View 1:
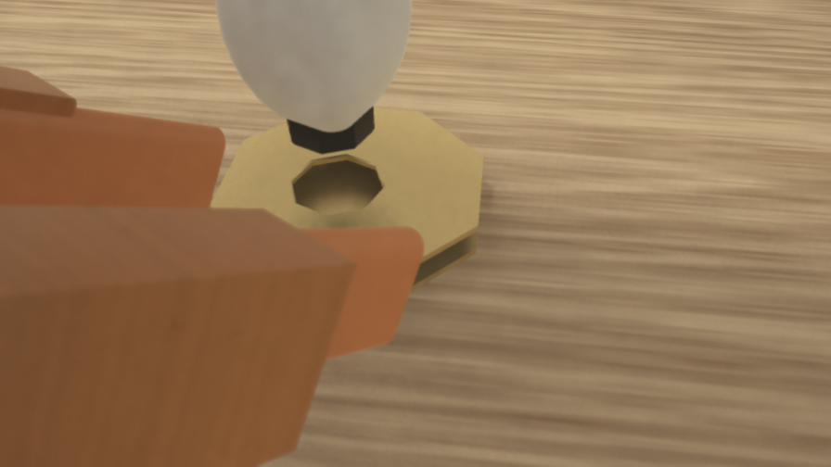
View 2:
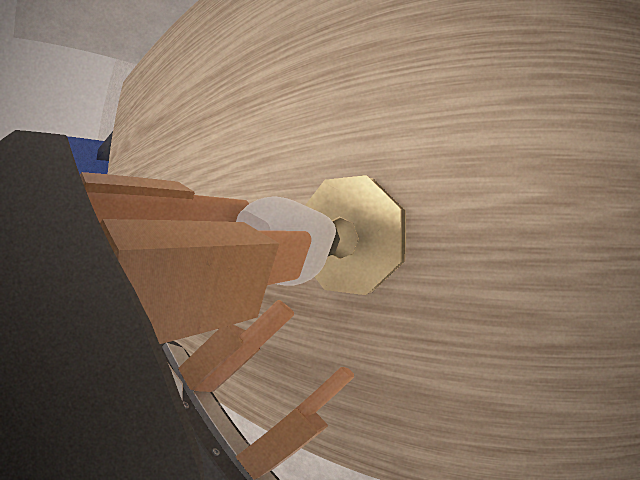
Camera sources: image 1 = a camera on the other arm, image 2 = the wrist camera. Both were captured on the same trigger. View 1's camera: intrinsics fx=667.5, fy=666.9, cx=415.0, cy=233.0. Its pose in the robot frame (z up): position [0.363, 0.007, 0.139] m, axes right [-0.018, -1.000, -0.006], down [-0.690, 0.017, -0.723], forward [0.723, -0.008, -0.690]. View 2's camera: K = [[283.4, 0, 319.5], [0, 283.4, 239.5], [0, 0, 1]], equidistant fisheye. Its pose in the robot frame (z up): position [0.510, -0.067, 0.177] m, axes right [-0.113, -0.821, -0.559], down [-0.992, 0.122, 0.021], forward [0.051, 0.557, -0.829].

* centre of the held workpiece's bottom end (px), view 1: (330, 129)
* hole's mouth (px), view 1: (337, 182)
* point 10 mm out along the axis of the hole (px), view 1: (334, 156)
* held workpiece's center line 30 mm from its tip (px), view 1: (319, 29)
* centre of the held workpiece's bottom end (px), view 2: (323, 238)
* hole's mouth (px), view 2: (339, 238)
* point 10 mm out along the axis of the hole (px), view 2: (331, 238)
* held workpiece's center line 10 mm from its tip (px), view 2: (314, 239)
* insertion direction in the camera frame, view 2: [0.56, -0.02, 0.83]
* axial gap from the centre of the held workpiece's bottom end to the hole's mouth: 19.5 mm
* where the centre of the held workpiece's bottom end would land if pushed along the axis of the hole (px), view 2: (339, 238)
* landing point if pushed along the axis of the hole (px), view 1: (337, 182)
